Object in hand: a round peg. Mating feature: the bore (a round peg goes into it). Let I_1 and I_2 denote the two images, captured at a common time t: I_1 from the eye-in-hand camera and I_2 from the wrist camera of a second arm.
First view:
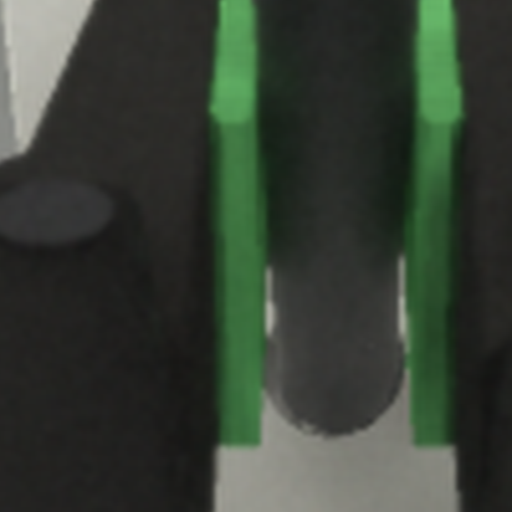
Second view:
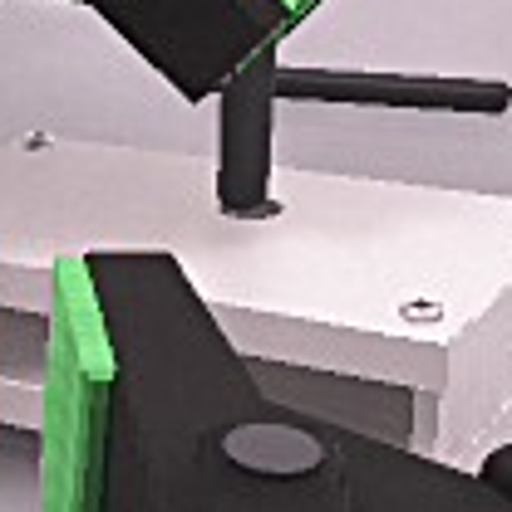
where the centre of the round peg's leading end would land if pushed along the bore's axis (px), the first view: (338, 383)
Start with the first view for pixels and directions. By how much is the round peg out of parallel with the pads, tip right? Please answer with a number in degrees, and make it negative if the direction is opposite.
0.0
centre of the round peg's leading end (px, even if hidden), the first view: (336, 381)
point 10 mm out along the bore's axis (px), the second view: (252, 139)
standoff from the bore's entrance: 0.7 mm
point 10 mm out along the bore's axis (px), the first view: (296, 333)
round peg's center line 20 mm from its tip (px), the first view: (336, 256)
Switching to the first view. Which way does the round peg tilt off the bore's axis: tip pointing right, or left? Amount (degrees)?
11.6° left
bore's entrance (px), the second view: (251, 208)
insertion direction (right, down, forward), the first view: [0.20, 0.26, 0.94]
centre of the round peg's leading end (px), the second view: (242, 202)
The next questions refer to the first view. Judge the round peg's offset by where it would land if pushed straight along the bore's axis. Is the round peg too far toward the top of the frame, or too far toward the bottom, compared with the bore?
Too far toward the bottom
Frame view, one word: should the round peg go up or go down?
up
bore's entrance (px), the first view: (333, 363)
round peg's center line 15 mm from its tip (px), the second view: (246, 110)
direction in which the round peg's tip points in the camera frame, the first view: [0.00, 0.42, 0.91]
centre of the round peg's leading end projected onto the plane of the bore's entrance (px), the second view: (242, 207)
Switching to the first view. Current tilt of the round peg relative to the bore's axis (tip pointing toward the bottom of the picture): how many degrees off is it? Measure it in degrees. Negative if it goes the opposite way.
+9.8
